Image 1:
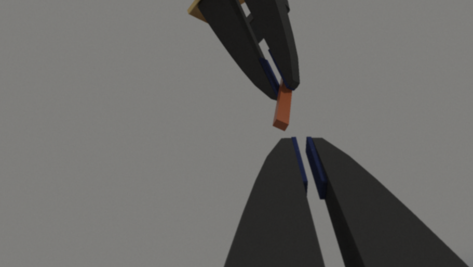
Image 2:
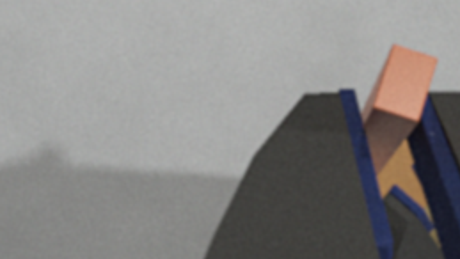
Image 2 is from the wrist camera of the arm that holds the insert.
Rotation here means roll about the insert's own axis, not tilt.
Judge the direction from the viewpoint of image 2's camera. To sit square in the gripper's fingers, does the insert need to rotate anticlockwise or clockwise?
Anticlockwise

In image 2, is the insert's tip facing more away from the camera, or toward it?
Away

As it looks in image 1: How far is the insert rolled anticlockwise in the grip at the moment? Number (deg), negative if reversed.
+20

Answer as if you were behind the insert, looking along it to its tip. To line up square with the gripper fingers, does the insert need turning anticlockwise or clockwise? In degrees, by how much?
20° anticlockwise
